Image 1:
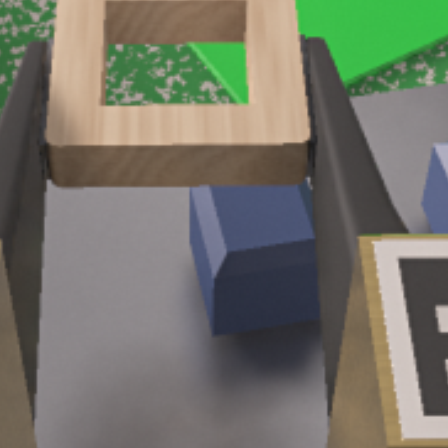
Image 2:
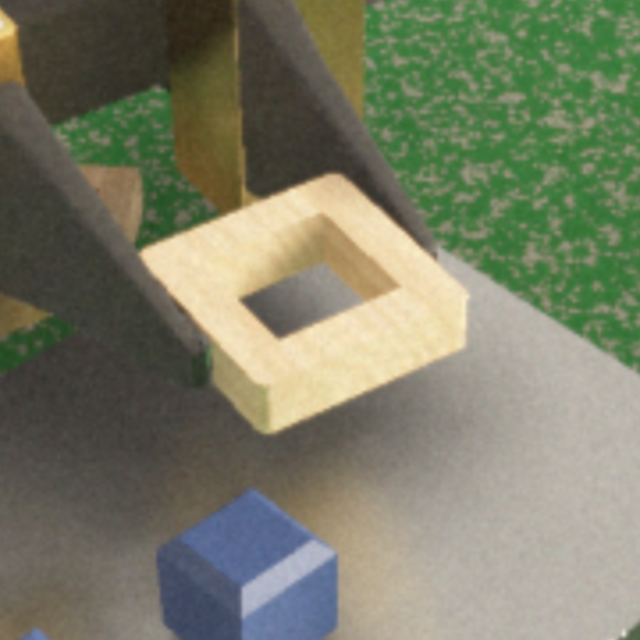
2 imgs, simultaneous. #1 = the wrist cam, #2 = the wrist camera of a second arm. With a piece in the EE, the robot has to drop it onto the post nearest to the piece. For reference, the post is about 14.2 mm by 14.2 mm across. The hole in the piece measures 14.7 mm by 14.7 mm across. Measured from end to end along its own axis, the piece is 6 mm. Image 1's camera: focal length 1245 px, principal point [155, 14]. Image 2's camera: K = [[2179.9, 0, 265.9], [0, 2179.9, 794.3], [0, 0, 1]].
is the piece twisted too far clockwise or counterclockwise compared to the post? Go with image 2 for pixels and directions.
clockwise

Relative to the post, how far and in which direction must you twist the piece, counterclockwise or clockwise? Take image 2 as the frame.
Twist it 10.4° counterclockwise.

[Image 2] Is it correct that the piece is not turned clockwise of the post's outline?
No

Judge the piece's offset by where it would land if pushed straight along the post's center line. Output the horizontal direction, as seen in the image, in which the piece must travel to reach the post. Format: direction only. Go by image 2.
left

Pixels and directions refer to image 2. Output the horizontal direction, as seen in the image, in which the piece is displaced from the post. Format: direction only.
right

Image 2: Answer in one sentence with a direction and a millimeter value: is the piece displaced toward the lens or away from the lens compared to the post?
It is displaced 7.4 mm away from the lens.

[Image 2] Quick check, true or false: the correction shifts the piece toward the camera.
True
